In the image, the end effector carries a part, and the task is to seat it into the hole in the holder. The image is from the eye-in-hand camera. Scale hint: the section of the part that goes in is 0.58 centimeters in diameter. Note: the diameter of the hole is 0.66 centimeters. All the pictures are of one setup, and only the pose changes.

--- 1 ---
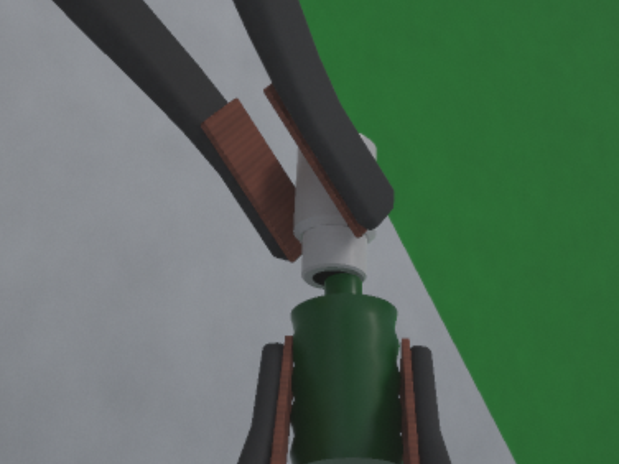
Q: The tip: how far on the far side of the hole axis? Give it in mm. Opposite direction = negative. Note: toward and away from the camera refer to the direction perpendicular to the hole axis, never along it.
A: 0.0
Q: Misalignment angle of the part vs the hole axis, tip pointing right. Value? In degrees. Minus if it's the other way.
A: -2
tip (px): (343, 281)

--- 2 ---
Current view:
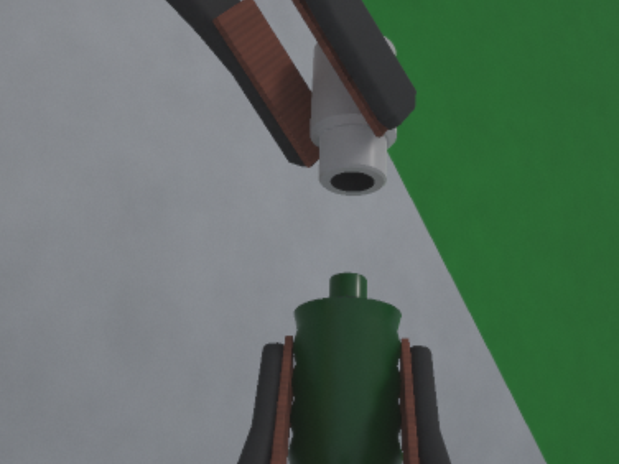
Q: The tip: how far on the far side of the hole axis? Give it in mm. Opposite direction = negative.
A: 11.3
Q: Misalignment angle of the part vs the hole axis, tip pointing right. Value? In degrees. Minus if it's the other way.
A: 0
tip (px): (348, 279)

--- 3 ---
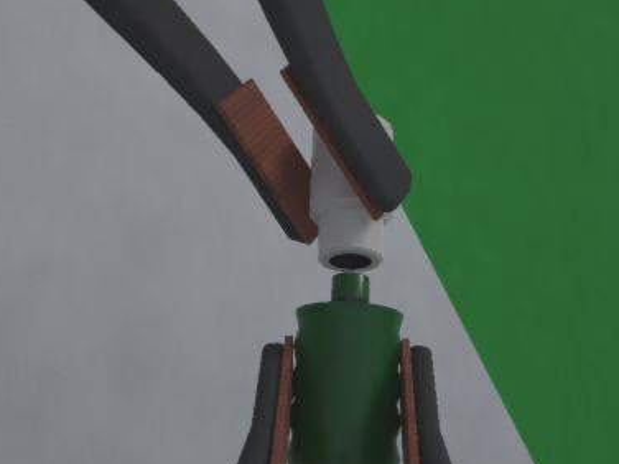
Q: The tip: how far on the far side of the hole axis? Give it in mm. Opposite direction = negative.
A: -0.1
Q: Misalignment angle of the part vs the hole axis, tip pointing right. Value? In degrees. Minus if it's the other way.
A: 2
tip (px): (350, 277)

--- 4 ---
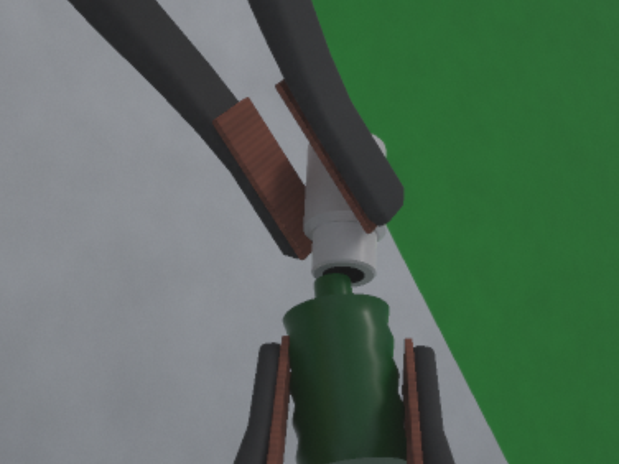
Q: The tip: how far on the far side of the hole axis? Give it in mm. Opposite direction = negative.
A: -0.3
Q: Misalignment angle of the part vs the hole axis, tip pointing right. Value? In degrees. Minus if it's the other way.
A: -8
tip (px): (331, 281)

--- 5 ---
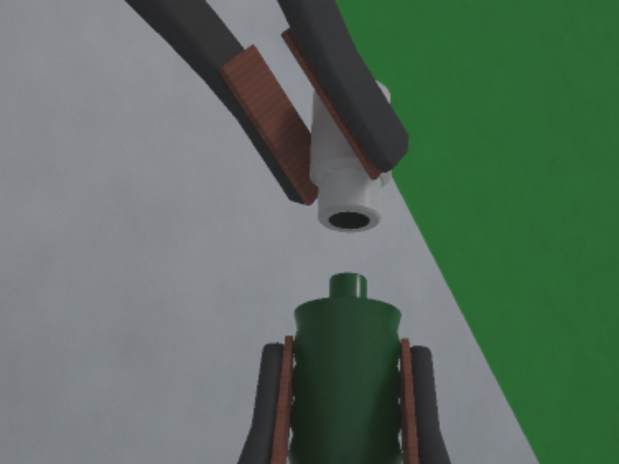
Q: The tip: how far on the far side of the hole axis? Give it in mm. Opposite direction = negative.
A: 0.0
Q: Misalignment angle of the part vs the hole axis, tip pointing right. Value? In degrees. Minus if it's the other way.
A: 0
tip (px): (348, 279)

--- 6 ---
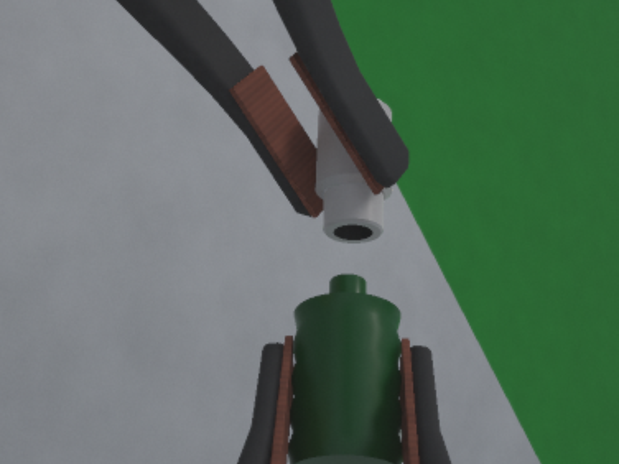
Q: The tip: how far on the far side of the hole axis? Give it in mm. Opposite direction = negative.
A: -7.6
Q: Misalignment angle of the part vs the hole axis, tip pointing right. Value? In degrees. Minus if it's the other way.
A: 0
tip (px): (347, 282)
